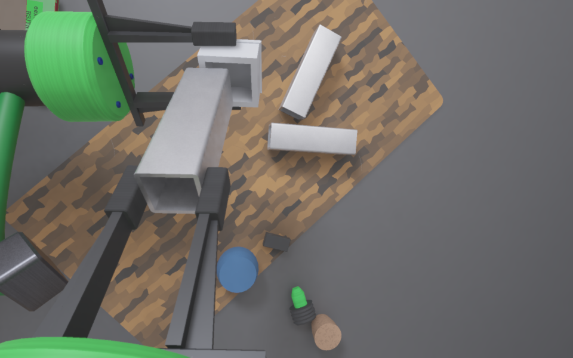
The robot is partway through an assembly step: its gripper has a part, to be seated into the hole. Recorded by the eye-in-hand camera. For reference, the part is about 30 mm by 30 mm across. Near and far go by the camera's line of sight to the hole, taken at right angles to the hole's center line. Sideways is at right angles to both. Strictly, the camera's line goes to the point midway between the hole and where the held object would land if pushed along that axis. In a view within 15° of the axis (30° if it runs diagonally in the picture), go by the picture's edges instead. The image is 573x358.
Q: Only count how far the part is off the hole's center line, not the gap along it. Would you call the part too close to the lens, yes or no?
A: No
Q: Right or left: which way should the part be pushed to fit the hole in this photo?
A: It should be pushed to the right.
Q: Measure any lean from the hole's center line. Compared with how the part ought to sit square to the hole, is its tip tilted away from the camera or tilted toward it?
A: Away from the camera
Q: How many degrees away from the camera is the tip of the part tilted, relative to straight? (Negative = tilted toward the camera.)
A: 2°
